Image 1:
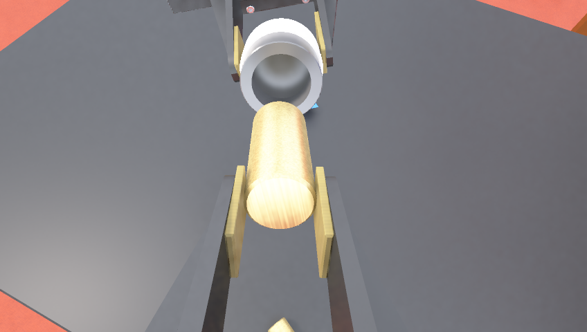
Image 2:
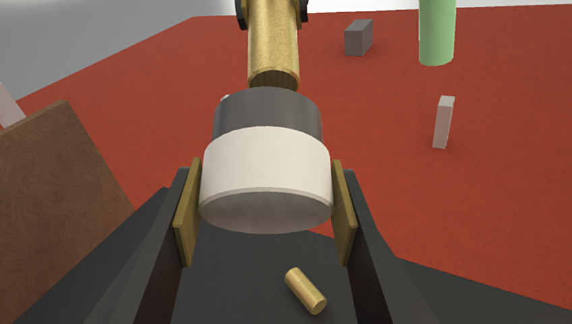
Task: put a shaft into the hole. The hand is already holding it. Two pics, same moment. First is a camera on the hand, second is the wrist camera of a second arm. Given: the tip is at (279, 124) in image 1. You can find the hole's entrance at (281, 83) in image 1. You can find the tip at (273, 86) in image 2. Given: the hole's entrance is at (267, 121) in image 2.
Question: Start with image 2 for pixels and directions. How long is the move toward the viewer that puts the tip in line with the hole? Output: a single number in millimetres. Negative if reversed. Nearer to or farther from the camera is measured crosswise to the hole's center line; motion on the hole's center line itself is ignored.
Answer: 7.5
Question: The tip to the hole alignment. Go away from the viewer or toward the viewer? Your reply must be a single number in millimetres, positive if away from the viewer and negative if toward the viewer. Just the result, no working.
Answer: -7.5
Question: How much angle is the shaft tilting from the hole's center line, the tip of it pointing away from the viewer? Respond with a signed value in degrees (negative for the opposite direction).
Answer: 1
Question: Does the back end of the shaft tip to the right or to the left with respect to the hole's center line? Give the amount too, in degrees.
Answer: Left, 1°
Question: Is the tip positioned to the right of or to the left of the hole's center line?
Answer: Right
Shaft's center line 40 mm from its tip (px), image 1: (280, 189)
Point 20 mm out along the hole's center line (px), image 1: (281, 104)
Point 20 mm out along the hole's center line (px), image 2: (268, 75)
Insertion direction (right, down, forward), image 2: [0.01, 0.88, -0.47]
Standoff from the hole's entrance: 21.3 mm
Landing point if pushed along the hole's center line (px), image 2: (273, 134)
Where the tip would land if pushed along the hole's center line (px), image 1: (279, 100)
